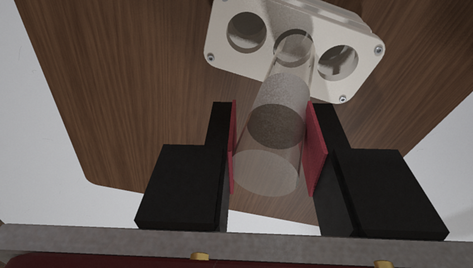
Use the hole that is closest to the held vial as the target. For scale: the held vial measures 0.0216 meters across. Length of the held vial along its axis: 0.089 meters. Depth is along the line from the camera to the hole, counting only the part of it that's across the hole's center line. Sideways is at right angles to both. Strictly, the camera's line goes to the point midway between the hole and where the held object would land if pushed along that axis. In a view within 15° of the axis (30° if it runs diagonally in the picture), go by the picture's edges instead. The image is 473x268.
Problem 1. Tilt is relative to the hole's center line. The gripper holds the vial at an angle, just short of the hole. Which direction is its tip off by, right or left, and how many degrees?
Right, 11.1 degrees
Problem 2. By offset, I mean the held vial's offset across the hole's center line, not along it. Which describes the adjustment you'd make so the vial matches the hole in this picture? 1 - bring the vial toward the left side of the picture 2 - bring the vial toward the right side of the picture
1
